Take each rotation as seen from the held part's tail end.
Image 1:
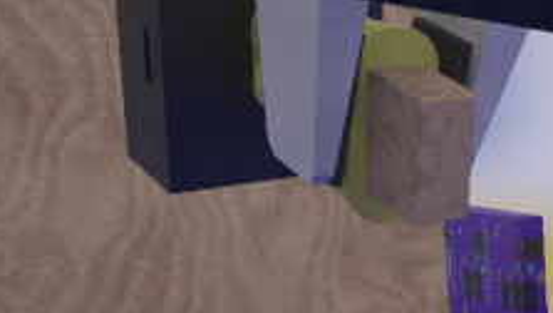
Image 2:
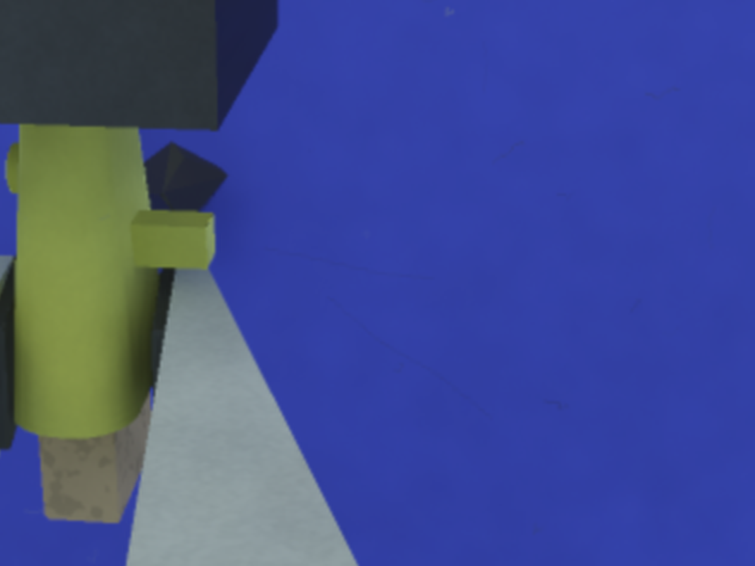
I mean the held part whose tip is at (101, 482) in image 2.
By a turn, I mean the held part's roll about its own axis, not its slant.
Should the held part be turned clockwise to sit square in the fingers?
No
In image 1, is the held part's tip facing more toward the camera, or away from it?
Toward
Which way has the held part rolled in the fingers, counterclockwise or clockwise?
Clockwise
